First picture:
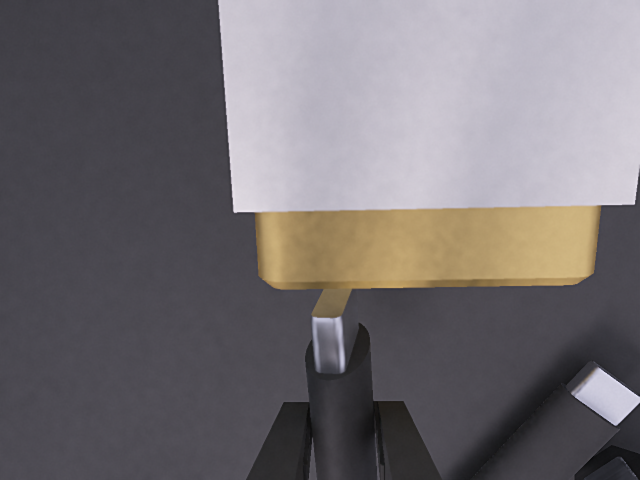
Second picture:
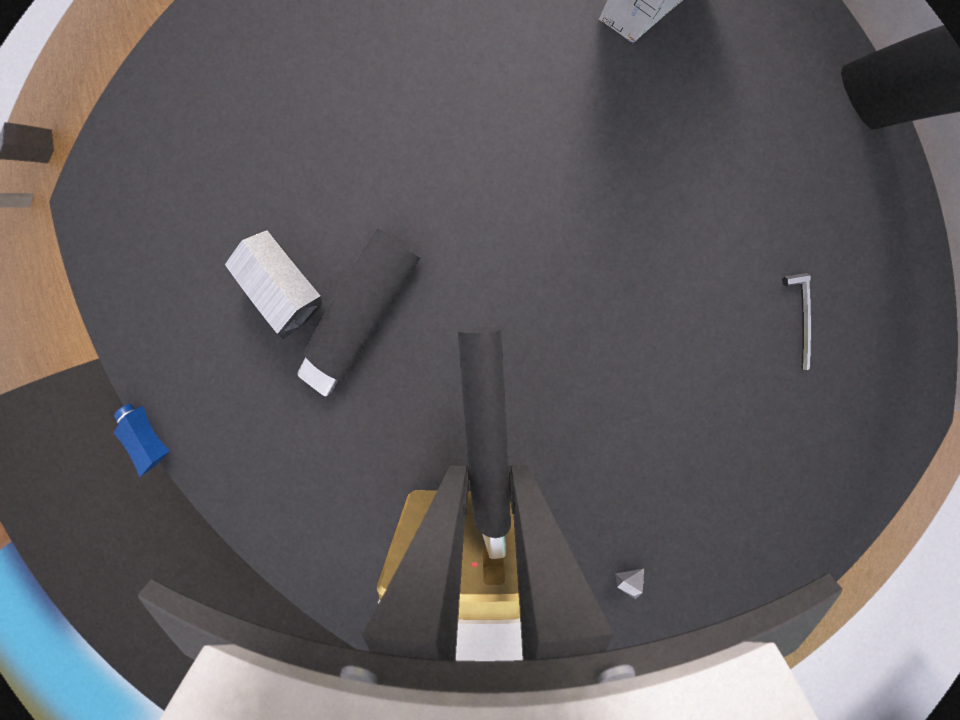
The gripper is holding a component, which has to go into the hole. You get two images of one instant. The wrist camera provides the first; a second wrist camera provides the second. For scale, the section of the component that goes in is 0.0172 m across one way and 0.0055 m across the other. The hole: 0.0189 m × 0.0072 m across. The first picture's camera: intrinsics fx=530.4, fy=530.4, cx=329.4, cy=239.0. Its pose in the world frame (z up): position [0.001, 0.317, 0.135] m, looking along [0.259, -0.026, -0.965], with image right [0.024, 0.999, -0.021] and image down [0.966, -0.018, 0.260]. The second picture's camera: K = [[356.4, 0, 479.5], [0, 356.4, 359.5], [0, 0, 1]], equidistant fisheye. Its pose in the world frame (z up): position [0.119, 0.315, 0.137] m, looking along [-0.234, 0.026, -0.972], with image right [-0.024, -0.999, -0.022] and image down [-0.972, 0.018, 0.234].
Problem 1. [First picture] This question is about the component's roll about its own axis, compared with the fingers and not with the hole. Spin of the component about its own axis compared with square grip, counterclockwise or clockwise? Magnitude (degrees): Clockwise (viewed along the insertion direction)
11 degrees counterclockwise
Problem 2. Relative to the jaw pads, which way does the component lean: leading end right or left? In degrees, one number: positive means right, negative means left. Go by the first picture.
-3
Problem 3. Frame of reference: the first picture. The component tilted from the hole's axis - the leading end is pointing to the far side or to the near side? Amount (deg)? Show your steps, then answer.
Leading end at (334,296)
30 mm back along its center line: (344,434)
If it were straight, that would be at (337,442)
The difference has a component of 7.1 px to the far side
At about 3.19 px/mm, that's 7.1 / 3.19 = 2.2 mm
Its back end leans asin(2.2 / 30) = 4° that way, so its leading end points to the near side
Answer: 4 degrees to the near side
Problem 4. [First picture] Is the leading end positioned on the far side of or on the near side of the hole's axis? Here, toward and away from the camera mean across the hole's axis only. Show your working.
The first picture: leading end at (334,296), hole at (333,261)
The second picture: leading end at (493,543), hole at (493,564)
Let g be the gap along the axis, d the offset away from the first picture's camera, and s the offset to the right in the first picture
s ≈ 0.1 mm
In the first picture it looks 6.3 mm out along the axis: 0.95 g - 0.3 d = 6.3
In the second picture it looks 7.4 mm out along the axis: 0.69 g + 0.72 d + 0.01 s = 7.4
Solving: g = 7.6 mm, d = 3.0 mm
Answer: far side
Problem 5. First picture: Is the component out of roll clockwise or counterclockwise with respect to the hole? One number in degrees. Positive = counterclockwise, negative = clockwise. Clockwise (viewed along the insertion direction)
11
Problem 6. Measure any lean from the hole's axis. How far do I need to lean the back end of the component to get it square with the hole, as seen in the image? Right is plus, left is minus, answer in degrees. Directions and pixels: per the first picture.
-3°
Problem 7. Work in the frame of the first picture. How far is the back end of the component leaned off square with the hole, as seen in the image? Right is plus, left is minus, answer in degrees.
3°
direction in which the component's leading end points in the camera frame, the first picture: [-0.07, -0.94, -0.33]
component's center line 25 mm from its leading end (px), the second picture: (489,479)
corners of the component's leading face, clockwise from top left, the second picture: (481,530), (496,528), (506,557), (490,559)
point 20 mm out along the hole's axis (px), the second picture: (493,521)
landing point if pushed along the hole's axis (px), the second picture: (493,558)
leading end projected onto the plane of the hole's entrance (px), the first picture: (333,255)
